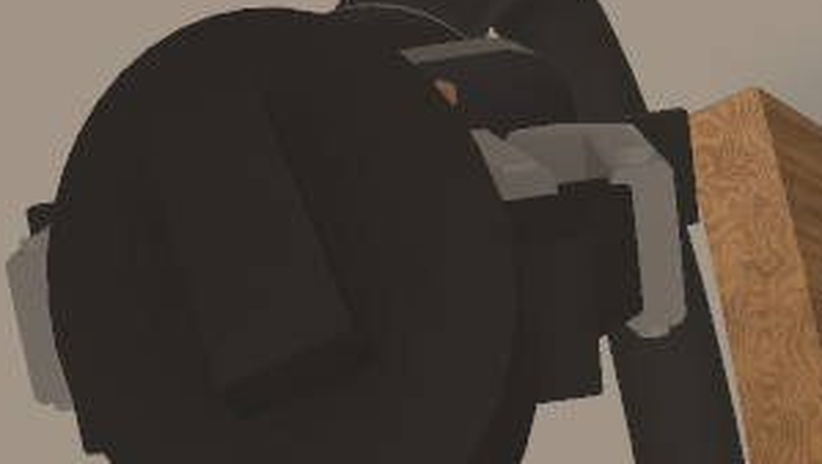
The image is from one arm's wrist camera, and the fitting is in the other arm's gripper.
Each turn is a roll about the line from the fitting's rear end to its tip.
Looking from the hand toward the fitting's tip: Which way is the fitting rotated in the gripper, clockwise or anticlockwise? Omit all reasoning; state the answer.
clockwise
